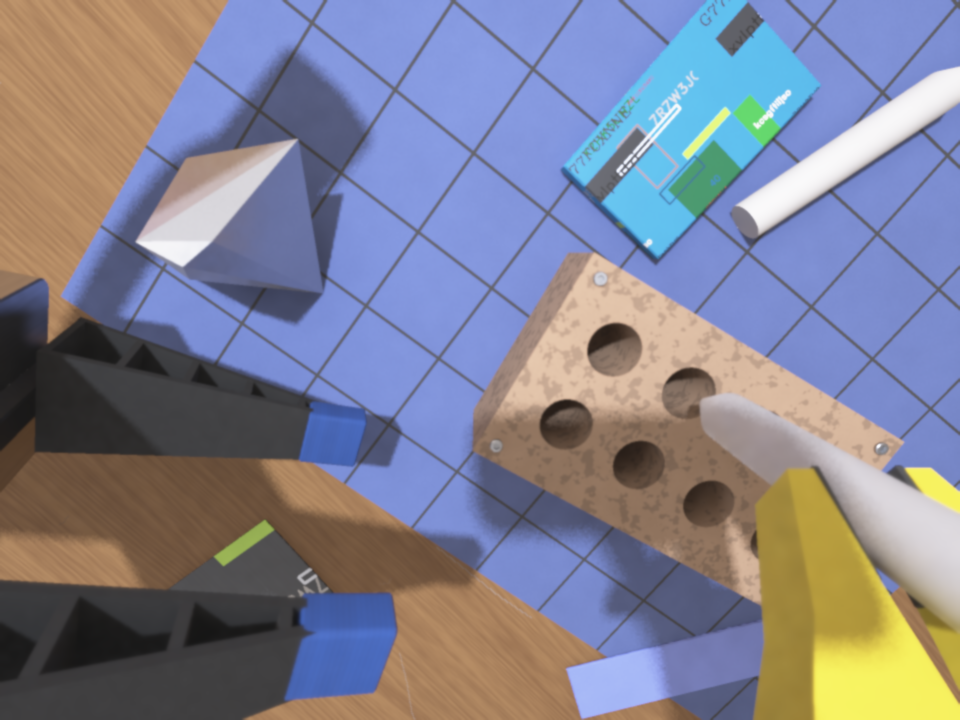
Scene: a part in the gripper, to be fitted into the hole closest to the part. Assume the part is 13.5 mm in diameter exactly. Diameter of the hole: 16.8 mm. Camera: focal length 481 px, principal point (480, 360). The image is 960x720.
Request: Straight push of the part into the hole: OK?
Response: Yes. It's lined up and straight, so push it straight in.
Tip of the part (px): (705, 403)
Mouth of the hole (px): (688, 393)
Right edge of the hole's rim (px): (715, 393)
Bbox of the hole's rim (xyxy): [661, 367, 715, 419]
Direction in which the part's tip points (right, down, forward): [0.00, -0.21, 0.98]
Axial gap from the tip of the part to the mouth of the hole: 9 mm
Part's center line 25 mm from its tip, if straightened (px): (753, 435)
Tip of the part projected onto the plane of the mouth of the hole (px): (691, 394)
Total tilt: 0°
